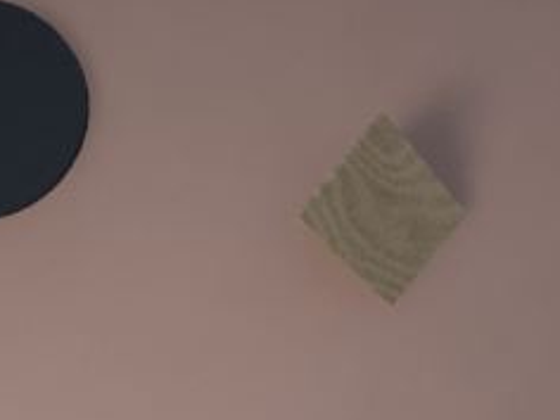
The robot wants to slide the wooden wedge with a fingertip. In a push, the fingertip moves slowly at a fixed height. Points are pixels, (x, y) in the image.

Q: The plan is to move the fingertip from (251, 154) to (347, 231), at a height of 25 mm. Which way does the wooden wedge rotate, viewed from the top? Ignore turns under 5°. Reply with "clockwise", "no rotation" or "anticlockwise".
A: anticlockwise
